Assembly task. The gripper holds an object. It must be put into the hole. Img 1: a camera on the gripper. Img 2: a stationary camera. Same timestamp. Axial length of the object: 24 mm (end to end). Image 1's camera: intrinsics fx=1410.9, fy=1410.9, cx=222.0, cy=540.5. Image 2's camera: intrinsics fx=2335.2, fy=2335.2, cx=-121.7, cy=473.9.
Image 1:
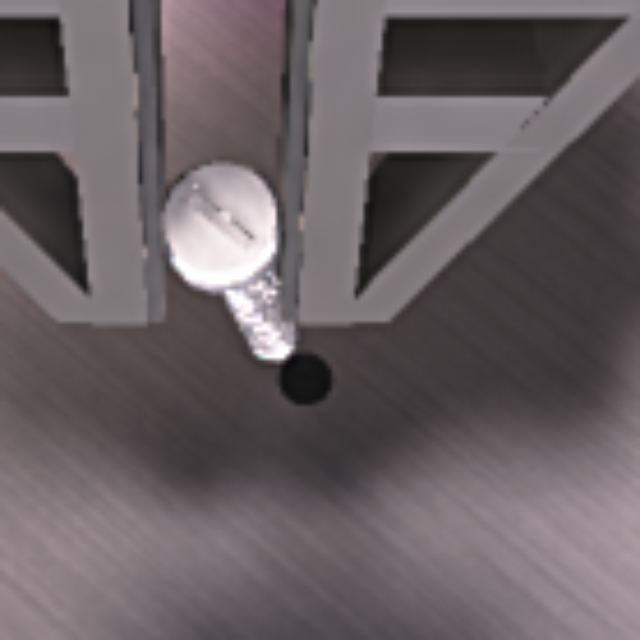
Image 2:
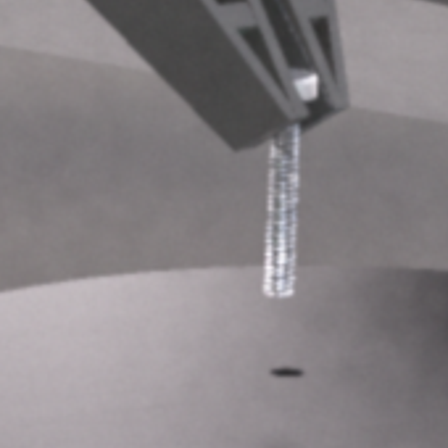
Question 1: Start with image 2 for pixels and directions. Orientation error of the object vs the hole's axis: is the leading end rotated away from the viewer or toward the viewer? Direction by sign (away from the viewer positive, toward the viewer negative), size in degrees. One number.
5
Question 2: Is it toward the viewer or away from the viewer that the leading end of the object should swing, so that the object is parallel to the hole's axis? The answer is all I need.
toward
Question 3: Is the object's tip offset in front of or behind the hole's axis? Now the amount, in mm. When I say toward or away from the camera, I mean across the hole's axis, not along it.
1.6 mm in front
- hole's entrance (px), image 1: (305, 379)
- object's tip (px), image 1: (273, 336)
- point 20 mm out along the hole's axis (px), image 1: (304, 289)
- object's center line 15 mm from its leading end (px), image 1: (243, 270)
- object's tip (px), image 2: (278, 293)
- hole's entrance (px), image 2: (287, 372)
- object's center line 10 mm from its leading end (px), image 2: (282, 202)
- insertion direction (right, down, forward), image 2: [0.02, 0.95, 0.31]
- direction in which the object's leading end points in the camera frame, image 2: [0.03, 0.92, 0.40]
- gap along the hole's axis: 9.2 mm
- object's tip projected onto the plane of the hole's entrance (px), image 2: (275, 376)
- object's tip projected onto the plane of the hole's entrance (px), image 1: (276, 373)
